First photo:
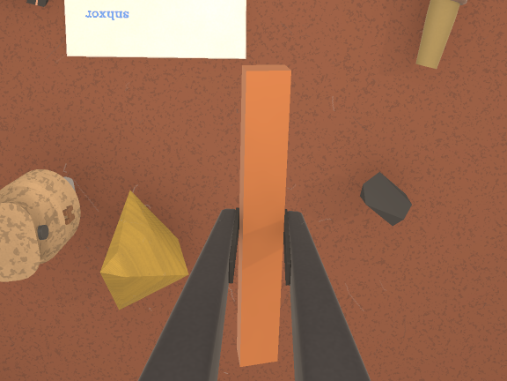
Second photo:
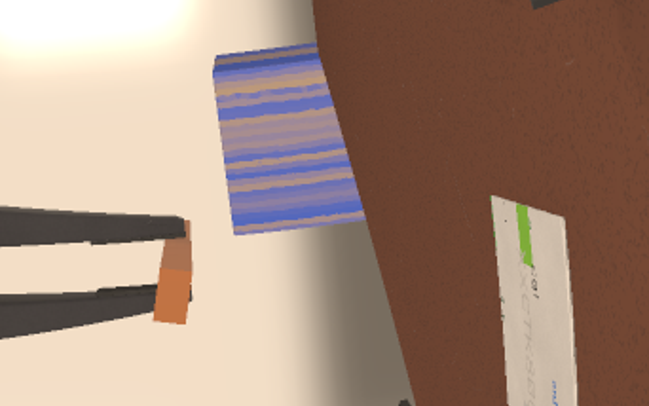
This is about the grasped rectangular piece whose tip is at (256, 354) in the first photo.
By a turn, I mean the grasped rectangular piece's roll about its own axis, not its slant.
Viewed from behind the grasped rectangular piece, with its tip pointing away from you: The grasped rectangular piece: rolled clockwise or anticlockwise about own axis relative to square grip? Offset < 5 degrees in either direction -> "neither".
anticlockwise
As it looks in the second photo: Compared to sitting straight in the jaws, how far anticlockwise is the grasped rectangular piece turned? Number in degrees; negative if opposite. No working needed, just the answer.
-12.6
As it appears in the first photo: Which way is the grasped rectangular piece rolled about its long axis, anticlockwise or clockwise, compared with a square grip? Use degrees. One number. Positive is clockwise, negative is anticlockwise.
-12.6
